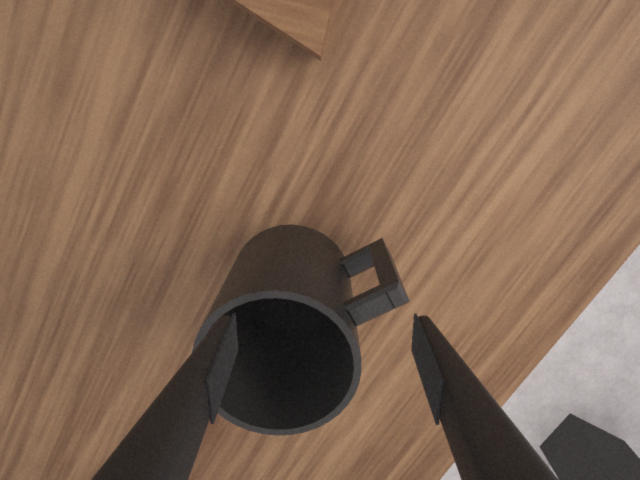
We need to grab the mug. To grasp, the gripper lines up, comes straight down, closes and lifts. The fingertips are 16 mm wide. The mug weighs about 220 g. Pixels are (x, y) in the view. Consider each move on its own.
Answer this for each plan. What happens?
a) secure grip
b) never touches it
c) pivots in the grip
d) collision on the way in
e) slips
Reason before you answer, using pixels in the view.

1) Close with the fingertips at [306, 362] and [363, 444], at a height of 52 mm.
Way in: clear.
The fingers overlap it by 42 mm from their tips.
Width at the pads: 4 mm
Once gripped, the pads press on it head-on.
Weight: about 220 g
Center of mass: [295, 305], 37 mm horizontally from the middle of where it's gripped
The pads can hold that.
Answer: a

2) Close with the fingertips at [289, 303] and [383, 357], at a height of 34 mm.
Way in: clear.
The fingers overlap it by 60 mm from their tips.
Width at the pads: 4 mm
Once gripped, the pads press on it about 5° from head-on.
Weight: about 220 g
Center of mass: [295, 305], 33 mm horizontally from the middle of where it's gripped
The pads can hold that.
Answer: a

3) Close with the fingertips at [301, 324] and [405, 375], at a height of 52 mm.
Way in: clear.
The fingers overlap it by 42 mm from their tips.
Width at the pads: 4 mm
Once gripped, the pads press on it head-on.
Weight: about 220 g
Center of mass: [295, 305], 33 mm horizontally from the middle of where it's gripped
The pads can hold that.
Answer: a

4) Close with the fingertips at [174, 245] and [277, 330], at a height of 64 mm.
Way in: clear.
The fingers overlap it by 30 mm from their tips.
Width at the pads: 4 mm
Once gripped, the pads press on it about 10° from head-on.
Weight: about 220 g
Center of mass: [295, 305], 39 mm horizontally from the middle of where it's gripped
The pads can hold that.
Answer: a

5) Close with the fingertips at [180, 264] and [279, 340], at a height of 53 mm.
Way in: clear.
The fingers overlap it by 41 mm from their tips.
Width at the pads: 8 mm
Once gripped, the pads press on it head-on.
Weight: about 220 g
Center of mass: [295, 305], 40 mm horizontally from the middle of where it's gripped
The pads can hold that.
Answer: a

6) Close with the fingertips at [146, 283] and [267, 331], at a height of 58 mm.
Way in: clear.
The fingers overlap it by 36 mm from their tips.
Width at the pads: 5 mm
Once gripped, the pads press on it head-on.
Weight: about 220 g
Center of mass: [295, 305], 41 mm horizontally from the middle of where it's gripped
The pads can hold that.
Answer: a
